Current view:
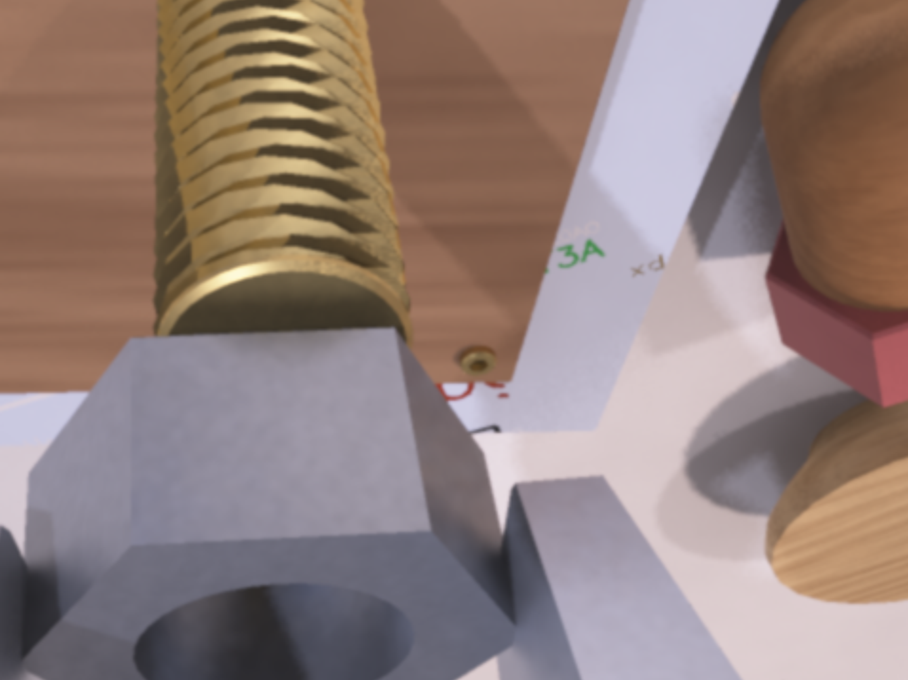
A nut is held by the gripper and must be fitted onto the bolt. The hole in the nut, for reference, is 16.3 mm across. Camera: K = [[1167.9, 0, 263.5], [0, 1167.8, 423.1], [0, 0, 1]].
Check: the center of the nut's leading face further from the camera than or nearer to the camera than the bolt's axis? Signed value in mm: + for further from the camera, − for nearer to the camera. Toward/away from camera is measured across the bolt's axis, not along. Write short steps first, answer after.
Leading end at (258, 459), bolt at (285, 355)
Gap along the axis ≈ 1.5 mm
Pushed straight on, it lands at (257, 440)
Its miss has a component of 82.9 px further from the camera
Scale that way ≈ 9.71 px/mm
Offset = 82.9 / 9.71 = 8.5 mm
So: 8.5
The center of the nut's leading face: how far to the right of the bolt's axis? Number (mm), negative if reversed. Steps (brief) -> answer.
Leading end at (258, 459), bolt at (285, 355)
Gap along the axis ≈ 1.5 mm
Pushed straight on, it lands at (257, 440)
Its miss has a component of 33.5 px to the left
Scale that way ≈ 15.95 px/mm
Offset = 33.5 / 15.95 = 2.1 mm
So: -2.1
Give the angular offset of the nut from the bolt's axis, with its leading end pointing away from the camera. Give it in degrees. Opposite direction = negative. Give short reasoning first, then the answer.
If it were straight, the nut would be seen about 55° from end-on
It's seen about 55° from end-on
Its tail end leans 55 - 55 = 0°
So: 0
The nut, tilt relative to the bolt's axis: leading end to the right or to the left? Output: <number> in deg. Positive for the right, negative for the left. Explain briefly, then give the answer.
Leading end at (258, 459)
10 mm back along its center line: (269, 596)
If it were straight, that would be at (266, 596)
The difference has a component of 3.7 px to the right
At about 16.71 px/mm, that's 3.7 / 16.71 = 0.2 mm
Its tail end leans asin(0.2 / 10) = 1° that way, so its leading end points to the left
So: -1
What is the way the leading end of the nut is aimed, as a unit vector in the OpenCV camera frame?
[-0.07, -0.80, 0.59]
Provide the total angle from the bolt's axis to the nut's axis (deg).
1°
